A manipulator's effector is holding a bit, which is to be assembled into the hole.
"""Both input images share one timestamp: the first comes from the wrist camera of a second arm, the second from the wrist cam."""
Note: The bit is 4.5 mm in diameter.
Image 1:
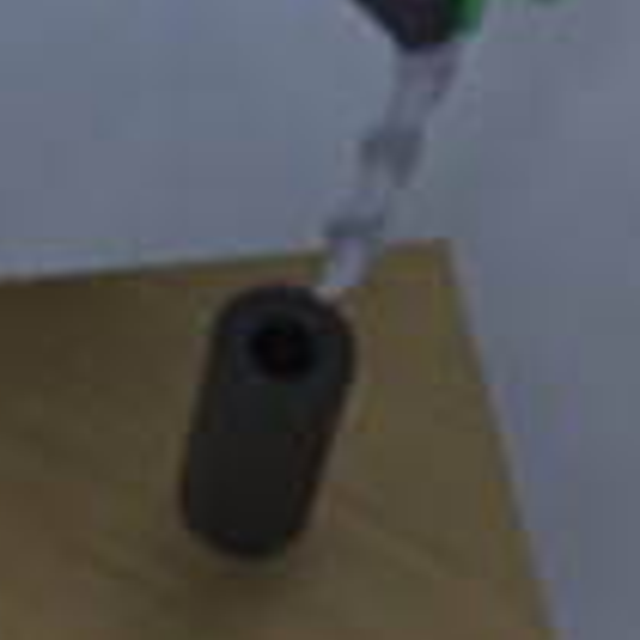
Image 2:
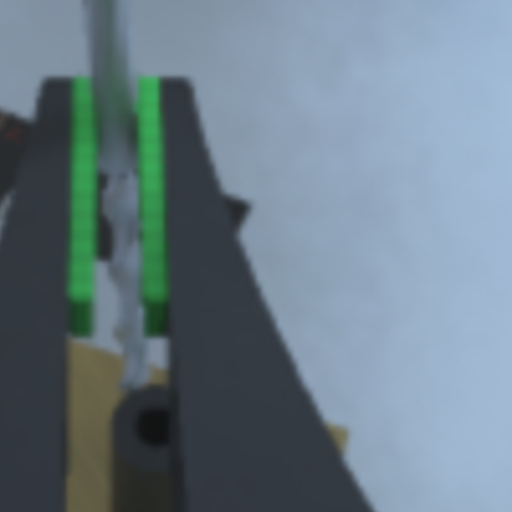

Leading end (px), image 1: (335, 277)
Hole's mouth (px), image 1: (283, 348)
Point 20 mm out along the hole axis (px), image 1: (319, 211)
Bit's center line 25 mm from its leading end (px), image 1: (411, 92)
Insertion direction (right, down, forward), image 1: [-0.06, 0.63, 0.78]
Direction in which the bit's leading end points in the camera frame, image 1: [-0.13, 0.62, 0.77]
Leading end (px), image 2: (134, 380)
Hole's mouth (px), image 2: (156, 426)
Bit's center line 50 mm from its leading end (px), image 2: (112, 81)
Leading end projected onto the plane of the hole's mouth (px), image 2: (133, 422)
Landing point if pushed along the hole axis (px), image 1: (318, 340)
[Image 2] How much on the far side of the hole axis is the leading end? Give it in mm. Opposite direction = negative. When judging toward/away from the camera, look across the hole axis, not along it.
+0.4
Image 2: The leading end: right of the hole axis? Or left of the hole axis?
Left
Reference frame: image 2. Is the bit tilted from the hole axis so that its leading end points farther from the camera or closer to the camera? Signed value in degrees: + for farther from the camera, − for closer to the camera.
-2
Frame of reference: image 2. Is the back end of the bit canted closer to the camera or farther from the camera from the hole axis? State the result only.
Farther
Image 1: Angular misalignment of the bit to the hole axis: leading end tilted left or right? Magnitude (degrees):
Left, 4°
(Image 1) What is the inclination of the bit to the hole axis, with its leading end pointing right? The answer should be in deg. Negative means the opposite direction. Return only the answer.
-4
